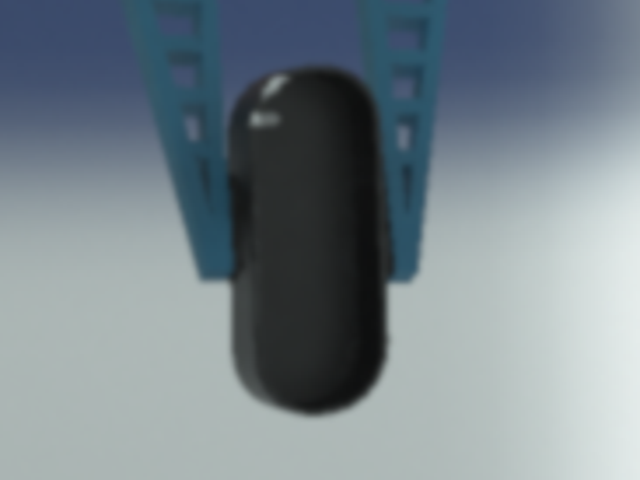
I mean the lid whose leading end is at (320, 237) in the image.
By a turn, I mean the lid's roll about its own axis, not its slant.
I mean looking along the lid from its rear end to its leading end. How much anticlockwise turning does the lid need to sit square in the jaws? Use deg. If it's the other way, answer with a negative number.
5.9
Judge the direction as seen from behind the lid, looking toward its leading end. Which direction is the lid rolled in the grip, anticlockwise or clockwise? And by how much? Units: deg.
clockwise, 5.9°
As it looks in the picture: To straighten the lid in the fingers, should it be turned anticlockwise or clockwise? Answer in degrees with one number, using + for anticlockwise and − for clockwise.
-5.9
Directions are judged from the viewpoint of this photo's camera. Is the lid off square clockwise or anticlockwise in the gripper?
anticlockwise
